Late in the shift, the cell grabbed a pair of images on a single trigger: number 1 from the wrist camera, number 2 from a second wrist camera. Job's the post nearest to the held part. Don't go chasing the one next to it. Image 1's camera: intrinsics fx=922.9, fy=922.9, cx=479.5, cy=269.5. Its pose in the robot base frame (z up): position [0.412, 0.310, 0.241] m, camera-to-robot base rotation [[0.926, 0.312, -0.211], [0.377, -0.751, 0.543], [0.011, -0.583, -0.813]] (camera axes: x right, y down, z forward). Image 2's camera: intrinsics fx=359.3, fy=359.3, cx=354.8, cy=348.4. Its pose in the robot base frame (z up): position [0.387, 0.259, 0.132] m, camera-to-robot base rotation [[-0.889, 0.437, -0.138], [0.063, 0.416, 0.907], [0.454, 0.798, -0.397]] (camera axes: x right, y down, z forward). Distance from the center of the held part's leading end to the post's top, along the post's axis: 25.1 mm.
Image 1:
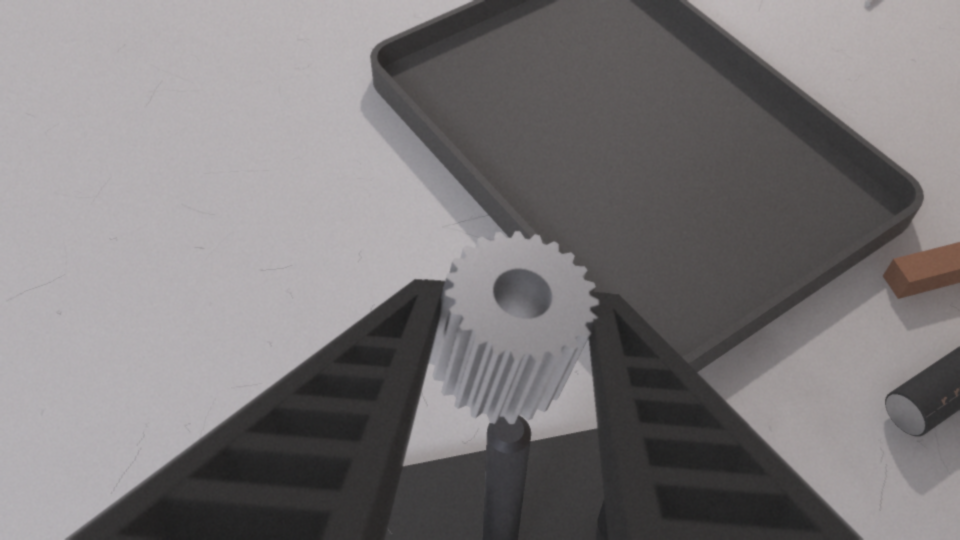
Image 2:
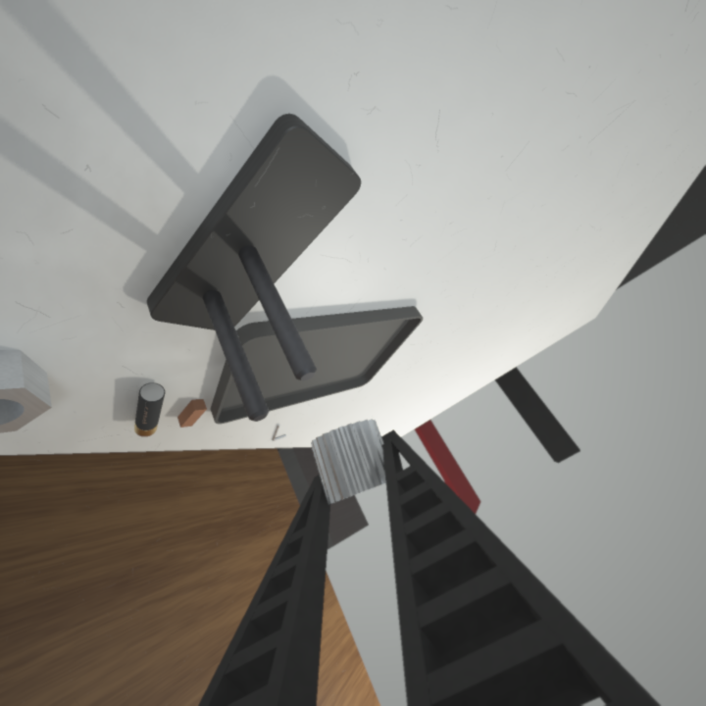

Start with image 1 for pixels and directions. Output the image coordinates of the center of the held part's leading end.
[498, 360]

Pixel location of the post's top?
[509, 429]

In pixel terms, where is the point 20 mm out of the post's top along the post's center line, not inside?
[513, 378]

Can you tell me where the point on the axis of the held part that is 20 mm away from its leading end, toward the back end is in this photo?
[521, 295]

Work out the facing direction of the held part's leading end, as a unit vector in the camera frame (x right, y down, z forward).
[-0.17, 0.58, 0.80]

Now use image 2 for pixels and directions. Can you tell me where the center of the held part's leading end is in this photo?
[343, 431]

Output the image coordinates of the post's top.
[307, 376]

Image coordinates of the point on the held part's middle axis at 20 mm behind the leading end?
[362, 489]

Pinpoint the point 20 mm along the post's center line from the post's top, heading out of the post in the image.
[330, 423]

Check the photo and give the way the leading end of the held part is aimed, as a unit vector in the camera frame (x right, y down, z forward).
[-0.33, -0.88, 0.36]

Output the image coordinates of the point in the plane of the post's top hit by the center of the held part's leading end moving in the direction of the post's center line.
[314, 372]

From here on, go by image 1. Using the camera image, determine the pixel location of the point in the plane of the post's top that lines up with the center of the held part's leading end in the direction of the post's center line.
[494, 425]

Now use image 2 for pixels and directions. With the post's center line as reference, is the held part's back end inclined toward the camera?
No

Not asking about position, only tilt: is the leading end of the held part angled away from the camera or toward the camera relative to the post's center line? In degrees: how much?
Toward, 4°

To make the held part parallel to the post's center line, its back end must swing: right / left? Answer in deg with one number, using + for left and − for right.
-8

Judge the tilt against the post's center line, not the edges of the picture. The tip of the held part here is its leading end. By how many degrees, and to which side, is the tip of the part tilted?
8° to the right
